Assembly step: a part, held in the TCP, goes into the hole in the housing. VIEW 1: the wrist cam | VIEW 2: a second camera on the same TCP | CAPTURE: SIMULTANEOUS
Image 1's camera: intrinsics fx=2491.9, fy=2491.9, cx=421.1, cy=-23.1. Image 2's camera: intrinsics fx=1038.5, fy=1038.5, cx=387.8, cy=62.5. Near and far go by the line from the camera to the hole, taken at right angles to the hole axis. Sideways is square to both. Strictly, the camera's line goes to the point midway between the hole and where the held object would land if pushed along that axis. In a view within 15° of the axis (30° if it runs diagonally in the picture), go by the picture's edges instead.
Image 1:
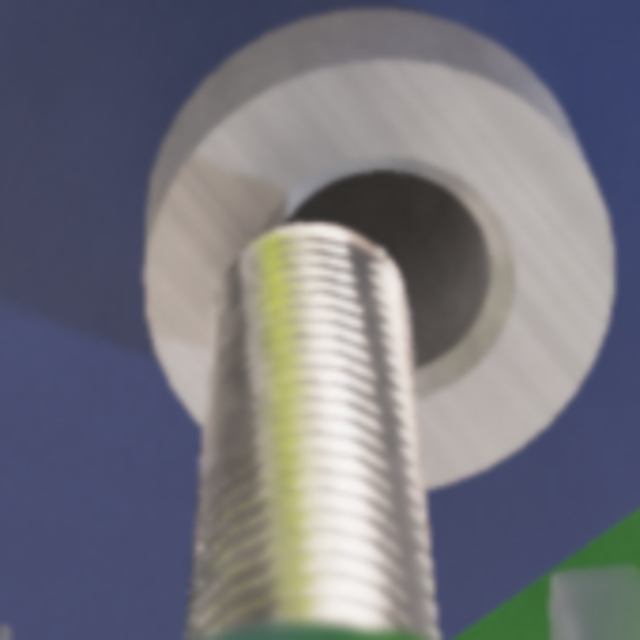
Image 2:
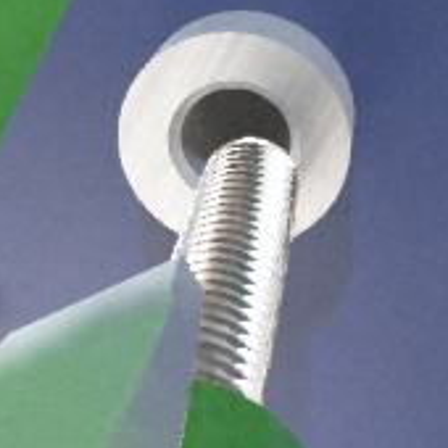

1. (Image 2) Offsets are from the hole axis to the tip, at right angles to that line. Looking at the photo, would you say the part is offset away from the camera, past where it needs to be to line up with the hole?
Yes
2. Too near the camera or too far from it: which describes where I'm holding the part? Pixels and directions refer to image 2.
Too far from it.
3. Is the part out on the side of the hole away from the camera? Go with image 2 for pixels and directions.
Yes
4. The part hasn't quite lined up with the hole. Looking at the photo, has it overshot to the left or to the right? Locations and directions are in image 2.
It has overshot to the right.
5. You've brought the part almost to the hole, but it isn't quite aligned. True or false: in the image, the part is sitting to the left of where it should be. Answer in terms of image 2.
False
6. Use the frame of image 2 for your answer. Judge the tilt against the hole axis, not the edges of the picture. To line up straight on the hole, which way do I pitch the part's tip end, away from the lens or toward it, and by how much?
Away from the lens, 2°
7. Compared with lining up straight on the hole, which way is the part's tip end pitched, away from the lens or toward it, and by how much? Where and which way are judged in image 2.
Toward the lens, 2°
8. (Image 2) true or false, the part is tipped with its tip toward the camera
true
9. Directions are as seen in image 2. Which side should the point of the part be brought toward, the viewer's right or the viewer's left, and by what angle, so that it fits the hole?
The viewer's right, 2°
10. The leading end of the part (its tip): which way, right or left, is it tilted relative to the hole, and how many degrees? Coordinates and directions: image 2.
Left, 2°
